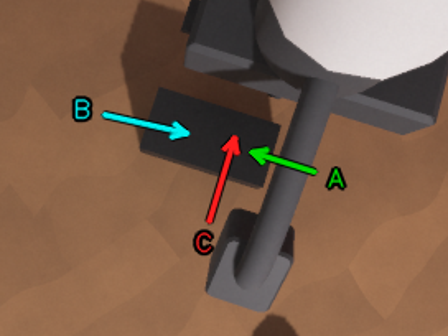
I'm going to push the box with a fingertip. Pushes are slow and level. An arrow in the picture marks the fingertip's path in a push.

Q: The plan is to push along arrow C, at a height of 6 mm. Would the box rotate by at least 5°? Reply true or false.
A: true
